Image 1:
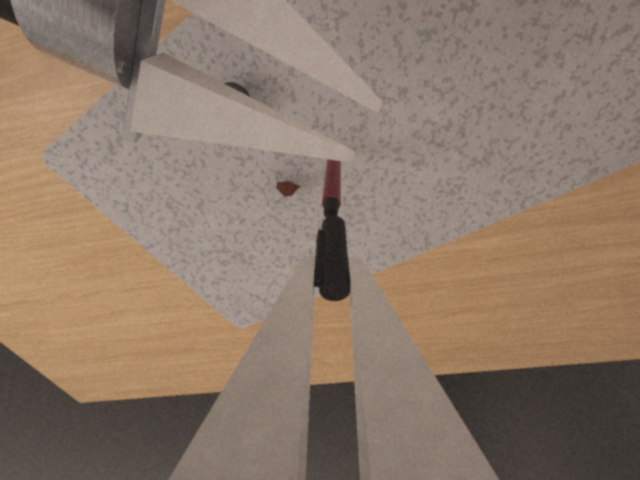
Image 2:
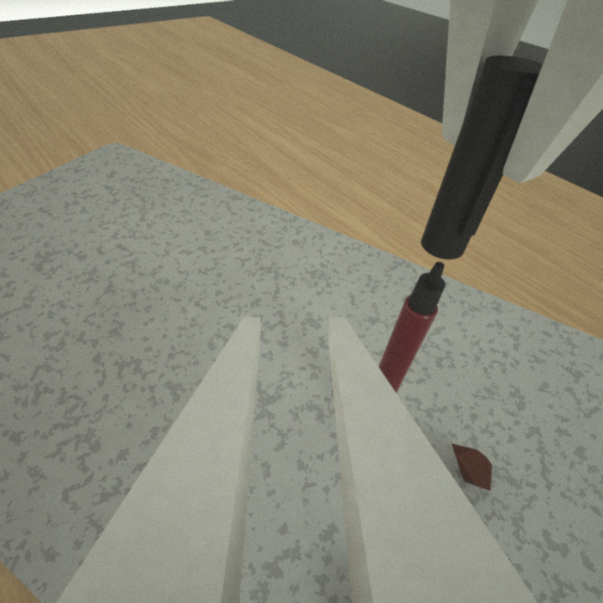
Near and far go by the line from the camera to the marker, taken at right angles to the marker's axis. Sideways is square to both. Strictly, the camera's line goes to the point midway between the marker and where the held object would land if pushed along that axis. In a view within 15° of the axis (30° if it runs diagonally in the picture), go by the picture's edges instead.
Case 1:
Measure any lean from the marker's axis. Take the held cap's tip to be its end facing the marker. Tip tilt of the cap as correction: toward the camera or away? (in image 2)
As correction, the tip should be tilted 2° away from the camera.

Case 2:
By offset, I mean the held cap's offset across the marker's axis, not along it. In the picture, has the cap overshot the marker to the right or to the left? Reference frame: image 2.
It has overshot to the left.

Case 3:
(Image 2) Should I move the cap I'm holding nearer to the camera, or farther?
I should move it nearer.

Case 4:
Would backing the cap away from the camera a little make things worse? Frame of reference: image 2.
Yes
